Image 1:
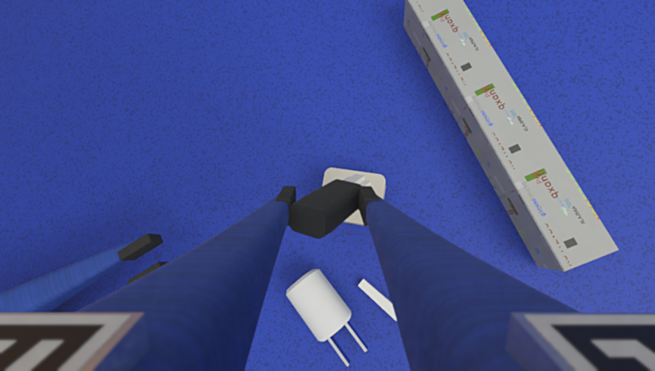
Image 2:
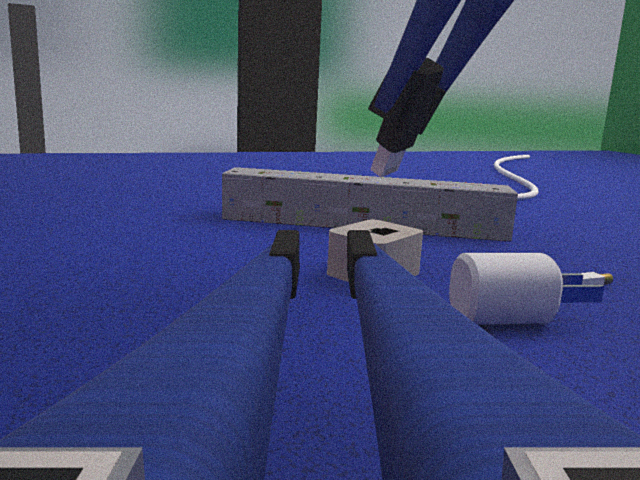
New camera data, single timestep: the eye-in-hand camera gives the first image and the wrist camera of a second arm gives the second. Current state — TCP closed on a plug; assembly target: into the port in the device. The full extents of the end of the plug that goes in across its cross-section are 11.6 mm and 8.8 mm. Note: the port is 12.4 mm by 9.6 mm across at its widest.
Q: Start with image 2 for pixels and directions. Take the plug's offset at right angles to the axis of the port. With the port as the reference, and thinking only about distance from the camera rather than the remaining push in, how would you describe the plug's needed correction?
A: Closer to the camera

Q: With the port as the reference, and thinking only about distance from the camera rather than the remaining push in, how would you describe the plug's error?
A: Further from the camera than the target

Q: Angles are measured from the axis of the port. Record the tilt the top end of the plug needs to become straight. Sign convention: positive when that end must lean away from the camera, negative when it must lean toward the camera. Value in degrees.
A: 27°

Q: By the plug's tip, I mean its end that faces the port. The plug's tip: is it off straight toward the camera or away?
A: Away, by 27°.

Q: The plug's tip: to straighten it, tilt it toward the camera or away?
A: Toward, by 27°.

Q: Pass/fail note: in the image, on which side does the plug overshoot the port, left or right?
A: Left

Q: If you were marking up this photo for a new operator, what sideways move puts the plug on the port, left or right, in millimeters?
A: Right, 2.3 mm

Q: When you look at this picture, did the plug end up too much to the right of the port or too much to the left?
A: left

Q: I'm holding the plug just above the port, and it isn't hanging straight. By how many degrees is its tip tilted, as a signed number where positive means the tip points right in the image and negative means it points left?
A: -14°
